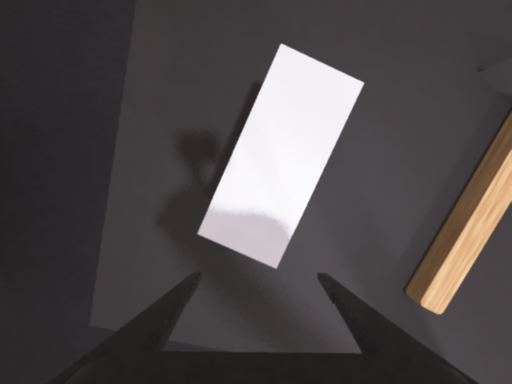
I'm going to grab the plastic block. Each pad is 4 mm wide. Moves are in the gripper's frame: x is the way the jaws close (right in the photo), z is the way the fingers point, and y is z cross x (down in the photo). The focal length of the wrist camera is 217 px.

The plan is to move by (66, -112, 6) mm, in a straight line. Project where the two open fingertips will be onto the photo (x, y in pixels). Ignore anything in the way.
(301, 110) and (417, 112)

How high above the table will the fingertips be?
95 mm

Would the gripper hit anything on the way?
No
